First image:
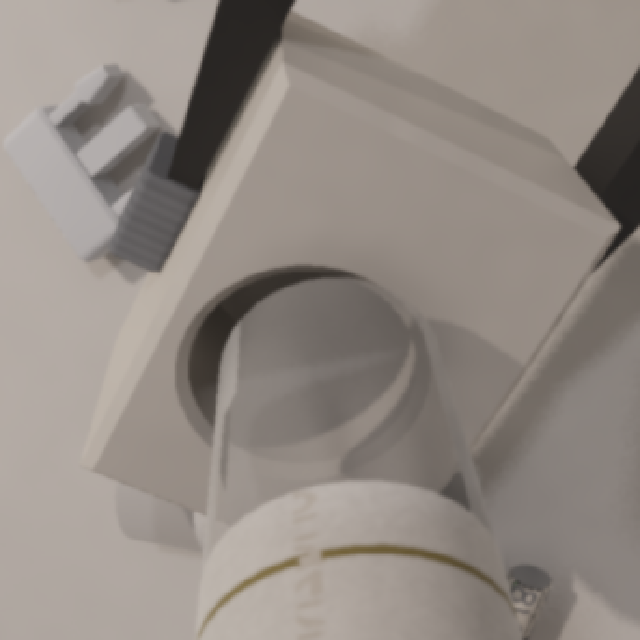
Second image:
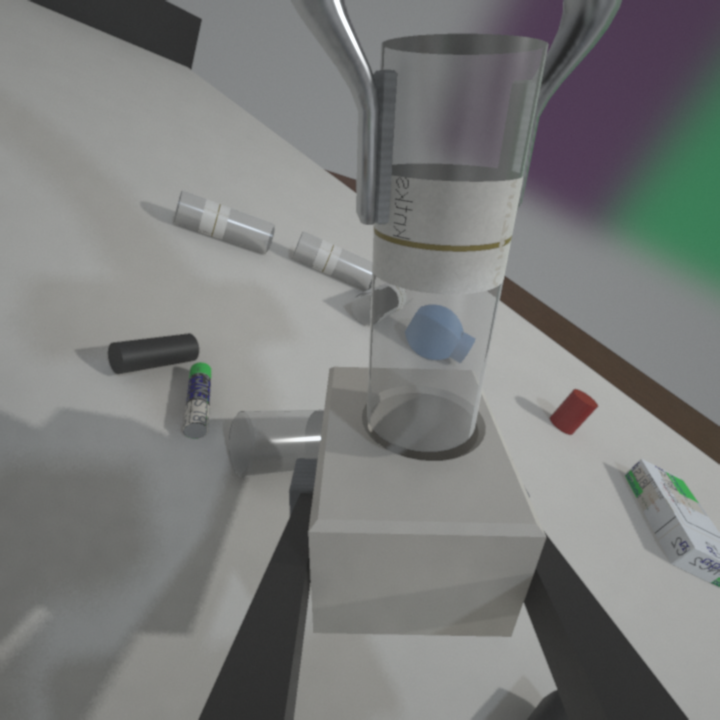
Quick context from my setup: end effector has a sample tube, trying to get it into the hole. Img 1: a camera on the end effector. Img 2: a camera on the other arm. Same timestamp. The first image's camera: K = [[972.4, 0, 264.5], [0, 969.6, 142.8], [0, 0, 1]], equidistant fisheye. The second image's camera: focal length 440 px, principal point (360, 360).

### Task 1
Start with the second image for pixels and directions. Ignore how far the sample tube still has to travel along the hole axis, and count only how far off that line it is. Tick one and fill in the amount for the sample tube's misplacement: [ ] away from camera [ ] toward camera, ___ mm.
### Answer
Toward camera, 4.6 mm
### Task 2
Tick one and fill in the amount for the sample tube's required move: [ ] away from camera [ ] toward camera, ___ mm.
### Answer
Away from camera, 4.6 mm
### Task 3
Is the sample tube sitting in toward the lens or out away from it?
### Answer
in
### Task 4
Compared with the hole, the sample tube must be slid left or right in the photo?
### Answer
Right
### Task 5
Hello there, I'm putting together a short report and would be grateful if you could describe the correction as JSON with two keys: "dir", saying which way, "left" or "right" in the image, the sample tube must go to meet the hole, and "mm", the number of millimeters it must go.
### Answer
{"dir": "right", "mm": 0.8}
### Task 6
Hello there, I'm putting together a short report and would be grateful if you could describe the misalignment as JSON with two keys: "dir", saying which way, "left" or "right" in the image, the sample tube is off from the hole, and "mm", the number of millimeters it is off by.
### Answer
{"dir": "left", "mm": 0.8}
